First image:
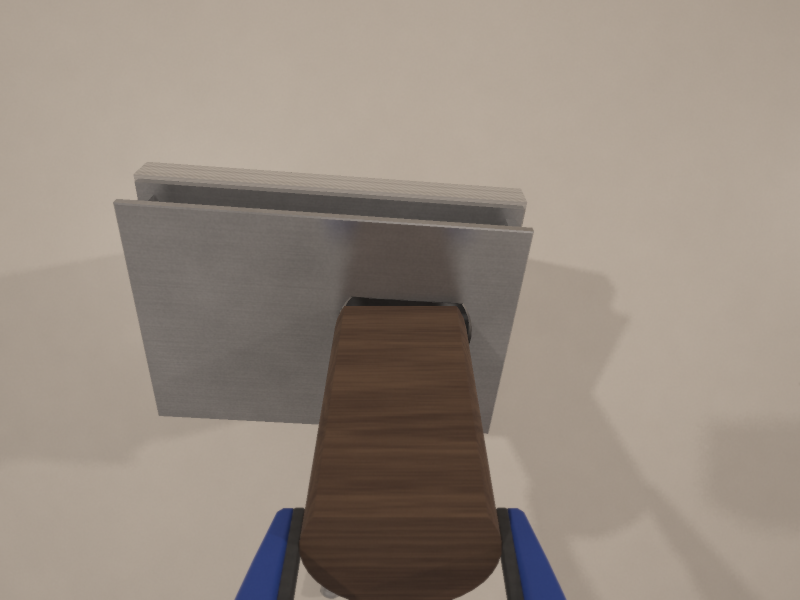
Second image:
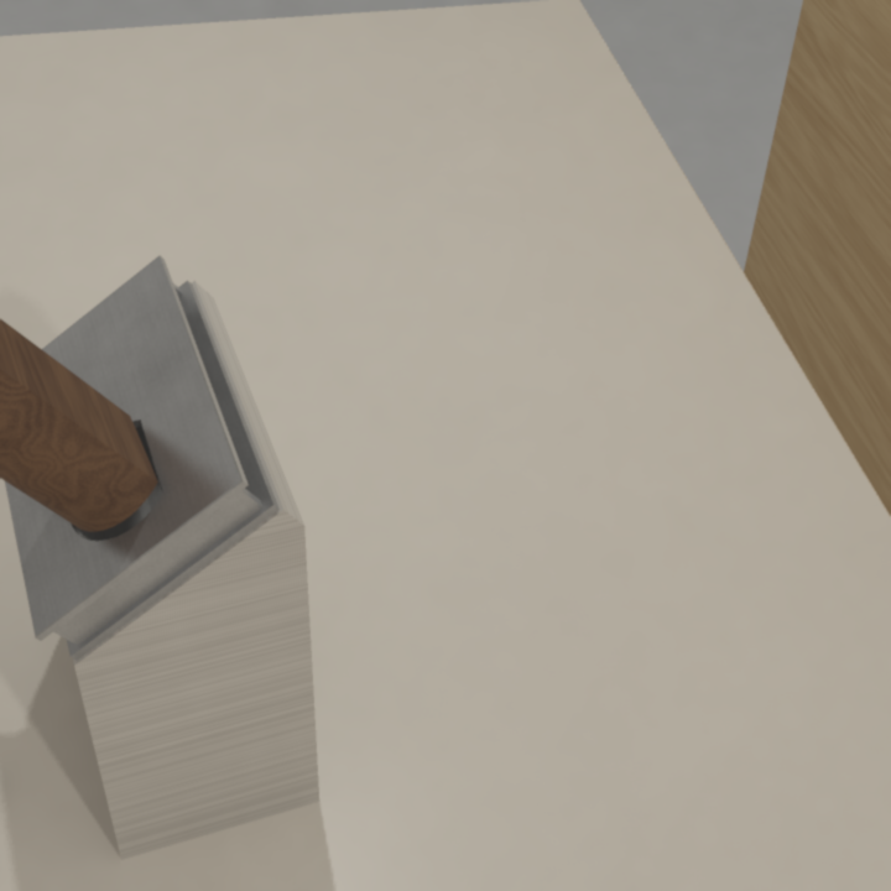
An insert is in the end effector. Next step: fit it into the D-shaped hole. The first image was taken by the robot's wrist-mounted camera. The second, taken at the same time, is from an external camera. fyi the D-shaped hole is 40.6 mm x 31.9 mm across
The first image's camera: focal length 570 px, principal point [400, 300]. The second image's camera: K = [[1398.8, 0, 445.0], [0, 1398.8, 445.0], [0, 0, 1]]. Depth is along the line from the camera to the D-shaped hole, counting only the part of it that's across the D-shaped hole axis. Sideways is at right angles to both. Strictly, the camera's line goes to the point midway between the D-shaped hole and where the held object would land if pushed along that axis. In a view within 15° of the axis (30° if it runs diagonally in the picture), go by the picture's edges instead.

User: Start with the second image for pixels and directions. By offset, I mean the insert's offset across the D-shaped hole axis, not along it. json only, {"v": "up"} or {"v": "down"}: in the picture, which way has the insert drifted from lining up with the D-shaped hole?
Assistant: {"v": "up"}
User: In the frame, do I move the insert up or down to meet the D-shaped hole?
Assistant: down
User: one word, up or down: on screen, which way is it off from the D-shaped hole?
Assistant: up
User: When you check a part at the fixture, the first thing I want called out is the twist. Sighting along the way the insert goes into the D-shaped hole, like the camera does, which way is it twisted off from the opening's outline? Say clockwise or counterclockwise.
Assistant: counterclockwise
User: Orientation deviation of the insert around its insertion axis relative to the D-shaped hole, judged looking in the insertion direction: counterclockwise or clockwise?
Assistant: counterclockwise
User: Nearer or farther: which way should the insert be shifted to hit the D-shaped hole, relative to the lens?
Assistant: Nearer
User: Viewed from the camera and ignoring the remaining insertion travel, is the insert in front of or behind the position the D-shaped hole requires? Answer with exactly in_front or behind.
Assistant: behind
